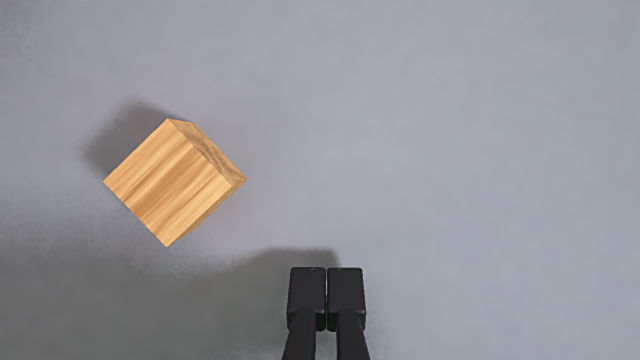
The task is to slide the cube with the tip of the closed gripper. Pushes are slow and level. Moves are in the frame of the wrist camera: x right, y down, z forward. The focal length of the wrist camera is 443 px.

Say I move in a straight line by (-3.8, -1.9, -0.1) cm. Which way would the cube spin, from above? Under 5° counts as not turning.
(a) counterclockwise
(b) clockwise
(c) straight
b

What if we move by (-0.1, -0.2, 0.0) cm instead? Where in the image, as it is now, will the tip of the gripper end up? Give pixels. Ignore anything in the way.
(322, 266)

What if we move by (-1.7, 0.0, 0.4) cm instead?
(260, 273)
